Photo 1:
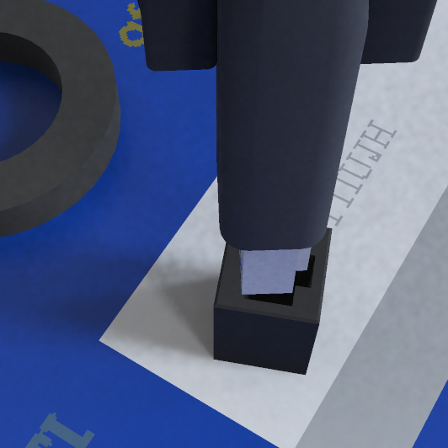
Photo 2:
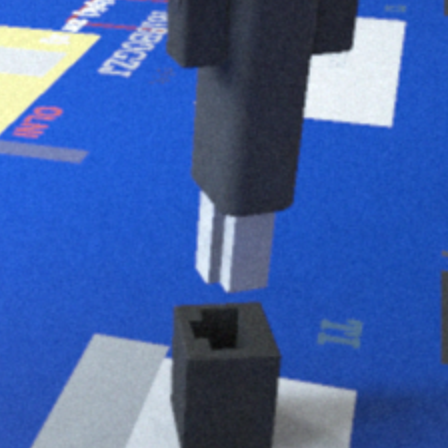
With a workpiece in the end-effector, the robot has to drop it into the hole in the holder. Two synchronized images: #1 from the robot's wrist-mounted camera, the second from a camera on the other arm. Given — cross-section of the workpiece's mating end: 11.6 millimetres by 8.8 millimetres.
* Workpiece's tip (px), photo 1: [264, 256]
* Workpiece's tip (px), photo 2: [233, 271]
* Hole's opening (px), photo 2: [225, 328]

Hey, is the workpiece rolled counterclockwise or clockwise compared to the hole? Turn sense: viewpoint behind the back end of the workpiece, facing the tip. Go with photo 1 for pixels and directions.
Counterclockwise

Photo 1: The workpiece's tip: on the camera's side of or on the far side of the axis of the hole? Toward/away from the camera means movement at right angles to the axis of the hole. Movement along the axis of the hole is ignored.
Camera's side

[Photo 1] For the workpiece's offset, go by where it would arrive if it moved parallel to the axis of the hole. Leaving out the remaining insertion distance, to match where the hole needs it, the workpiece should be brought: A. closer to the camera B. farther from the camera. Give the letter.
B

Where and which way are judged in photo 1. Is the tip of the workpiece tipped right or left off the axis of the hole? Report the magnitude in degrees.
1° right
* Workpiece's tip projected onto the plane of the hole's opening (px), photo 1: [261, 284]
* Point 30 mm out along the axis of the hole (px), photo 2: [236, 162]

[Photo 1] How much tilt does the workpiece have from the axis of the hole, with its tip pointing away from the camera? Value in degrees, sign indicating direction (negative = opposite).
-2

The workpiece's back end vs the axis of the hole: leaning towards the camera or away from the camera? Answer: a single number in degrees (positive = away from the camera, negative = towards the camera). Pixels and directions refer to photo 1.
2
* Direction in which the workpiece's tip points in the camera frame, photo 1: [0.04, 0.49, 0.87]
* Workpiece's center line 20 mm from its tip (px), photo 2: [243, 162]
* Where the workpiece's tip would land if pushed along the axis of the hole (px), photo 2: [230, 316]
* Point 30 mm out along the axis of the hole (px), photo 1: [290, 145]
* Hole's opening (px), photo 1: [274, 265]
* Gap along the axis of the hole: 8.7 mm
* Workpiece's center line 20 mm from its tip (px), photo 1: [272, 168]
